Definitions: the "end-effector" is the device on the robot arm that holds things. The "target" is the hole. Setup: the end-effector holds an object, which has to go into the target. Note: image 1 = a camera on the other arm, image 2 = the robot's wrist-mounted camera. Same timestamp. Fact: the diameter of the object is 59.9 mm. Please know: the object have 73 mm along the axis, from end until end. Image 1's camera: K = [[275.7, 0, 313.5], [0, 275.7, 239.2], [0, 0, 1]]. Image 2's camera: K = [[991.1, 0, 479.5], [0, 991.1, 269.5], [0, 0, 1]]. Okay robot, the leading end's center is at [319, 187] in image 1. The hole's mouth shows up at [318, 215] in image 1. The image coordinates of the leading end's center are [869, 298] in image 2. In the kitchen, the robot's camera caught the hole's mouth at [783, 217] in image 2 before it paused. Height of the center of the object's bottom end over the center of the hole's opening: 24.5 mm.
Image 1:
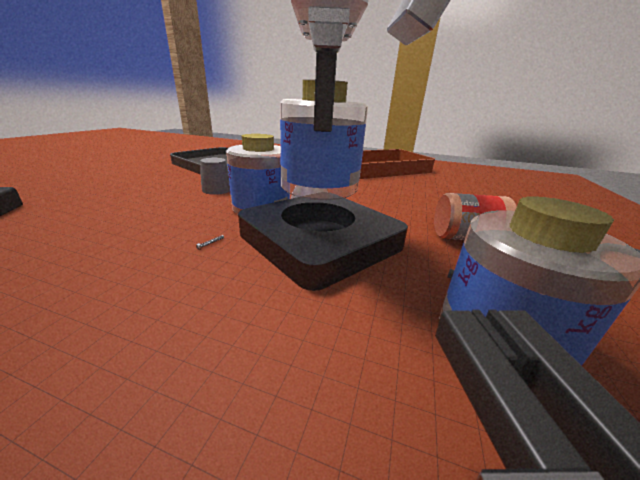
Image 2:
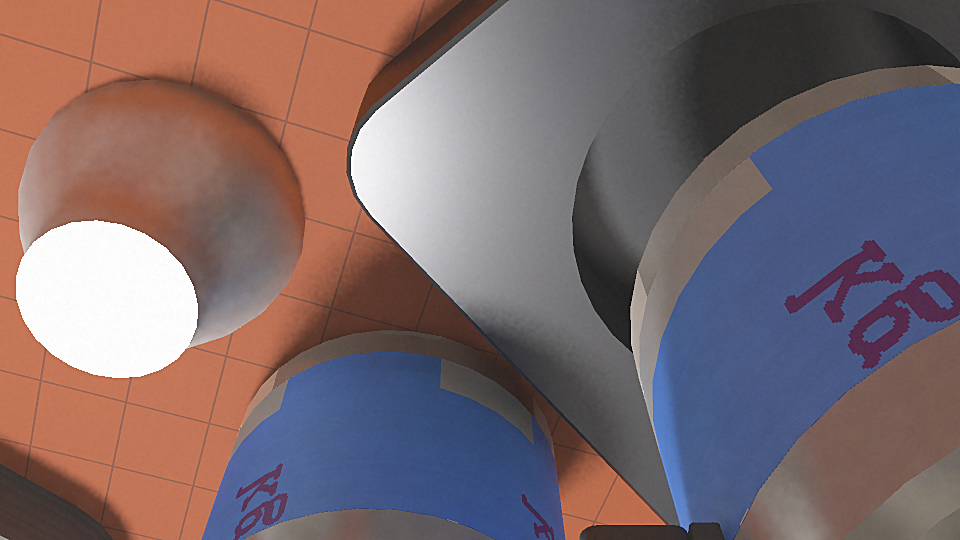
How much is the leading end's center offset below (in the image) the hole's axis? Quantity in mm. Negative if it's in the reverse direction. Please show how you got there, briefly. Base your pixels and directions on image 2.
Leading end at [869, 298], hole at [783, 217]
Gap along the axis ≈ 24.5 mm
Pushed straight in, it lands at [808, 218]
Its miss has a component of 1.3 px down in the image
Scale that way ≈ 6.35 px/mm
Offset = 1.3 / 6.35 = 0.2 mm
=> 0.2

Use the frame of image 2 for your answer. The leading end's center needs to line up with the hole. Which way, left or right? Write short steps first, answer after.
Leading end at [869, 298], hole at [783, 217]
Gap along the axis ≈ 24.5 mm
Pushed straight in, it lands at [808, 218]
Its miss has a component of 24.8 px right
Scale that way ≈ 6.83 px/mm
Offset = 24.8 / 6.83 = 3.6 mm
=> Left

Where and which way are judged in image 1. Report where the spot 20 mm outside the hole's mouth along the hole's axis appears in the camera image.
[319, 192]

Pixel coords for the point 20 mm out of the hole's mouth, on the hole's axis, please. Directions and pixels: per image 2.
[828, 280]

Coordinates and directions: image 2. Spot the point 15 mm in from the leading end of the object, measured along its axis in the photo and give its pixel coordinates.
[918, 363]

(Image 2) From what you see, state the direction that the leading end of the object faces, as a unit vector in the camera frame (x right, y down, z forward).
[-0.02, -0.45, 0.89]

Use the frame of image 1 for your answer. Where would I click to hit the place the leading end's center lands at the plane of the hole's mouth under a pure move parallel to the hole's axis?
[318, 216]
